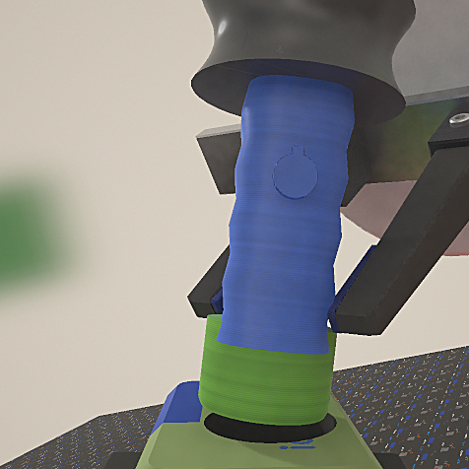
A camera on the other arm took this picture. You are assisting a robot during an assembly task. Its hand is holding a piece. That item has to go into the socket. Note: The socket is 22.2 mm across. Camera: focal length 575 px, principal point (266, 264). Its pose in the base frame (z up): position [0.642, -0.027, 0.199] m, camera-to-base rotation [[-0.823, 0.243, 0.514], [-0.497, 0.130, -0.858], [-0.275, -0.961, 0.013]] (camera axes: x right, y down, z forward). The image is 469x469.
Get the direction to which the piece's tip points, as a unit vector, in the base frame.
[0.32, 0.20, -0.92]

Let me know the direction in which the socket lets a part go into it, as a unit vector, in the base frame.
[0.26, 0.10, -0.96]

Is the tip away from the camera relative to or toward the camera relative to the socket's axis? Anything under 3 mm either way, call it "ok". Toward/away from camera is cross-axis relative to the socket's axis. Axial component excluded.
ok

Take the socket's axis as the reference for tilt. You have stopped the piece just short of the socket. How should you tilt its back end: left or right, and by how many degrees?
Left, 6.4°

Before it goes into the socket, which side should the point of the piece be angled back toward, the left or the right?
It should be angled back toward the right.

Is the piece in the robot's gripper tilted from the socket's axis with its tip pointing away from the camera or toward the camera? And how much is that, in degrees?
Toward, 2.9°

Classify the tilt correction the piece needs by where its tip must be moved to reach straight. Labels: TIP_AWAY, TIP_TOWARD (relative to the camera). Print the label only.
TIP_AWAY

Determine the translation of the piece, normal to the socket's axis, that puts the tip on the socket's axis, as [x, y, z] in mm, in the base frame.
[-0.2, -2.1, -0.3]
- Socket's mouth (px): (270, 420)
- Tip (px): (262, 407)
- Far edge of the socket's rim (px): (269, 402)
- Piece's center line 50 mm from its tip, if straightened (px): (262, 100)
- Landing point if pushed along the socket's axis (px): (262, 423)
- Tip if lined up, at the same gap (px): (270, 404)
